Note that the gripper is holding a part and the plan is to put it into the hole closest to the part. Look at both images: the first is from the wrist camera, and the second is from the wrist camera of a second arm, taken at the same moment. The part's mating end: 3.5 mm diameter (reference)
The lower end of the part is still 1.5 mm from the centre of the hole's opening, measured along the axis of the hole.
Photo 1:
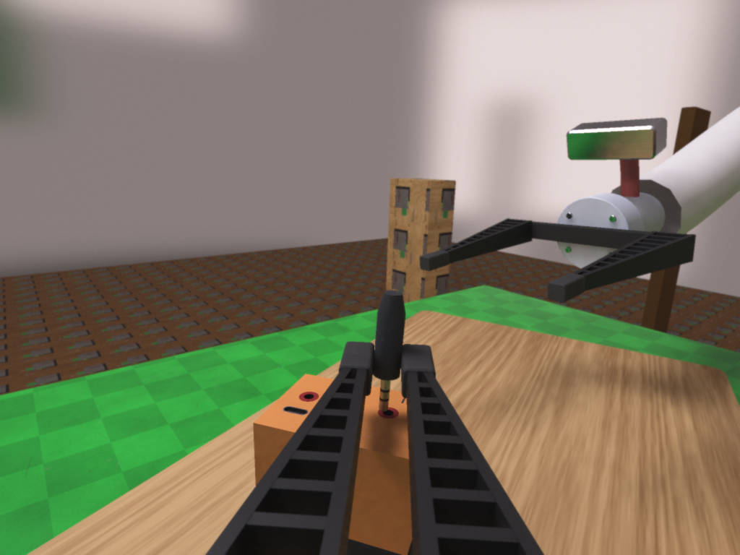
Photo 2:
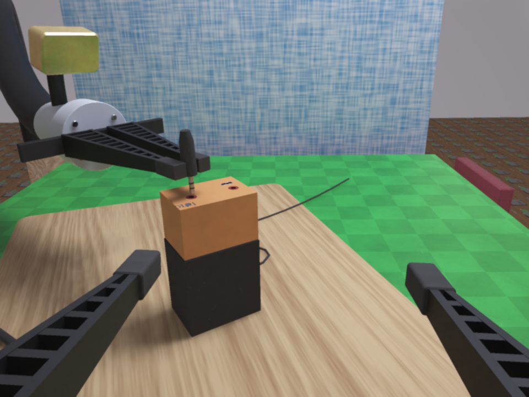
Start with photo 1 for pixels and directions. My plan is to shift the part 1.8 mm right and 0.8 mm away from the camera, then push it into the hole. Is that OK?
Not yet. Tilt the part's top 2° left, pivoting on its tip. Then make that move, and slide it straight in.
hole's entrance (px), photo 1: (388, 412)
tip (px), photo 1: (383, 409)
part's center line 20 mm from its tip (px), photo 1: (387, 358)
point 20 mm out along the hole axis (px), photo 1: (390, 361)
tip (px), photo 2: (192, 194)
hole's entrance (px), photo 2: (191, 197)
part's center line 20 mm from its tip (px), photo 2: (189, 165)
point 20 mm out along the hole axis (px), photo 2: (189, 168)
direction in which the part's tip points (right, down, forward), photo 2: [0.05, 0.92, 0.39]
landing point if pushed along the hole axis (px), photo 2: (192, 196)
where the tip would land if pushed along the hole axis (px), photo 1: (383, 413)
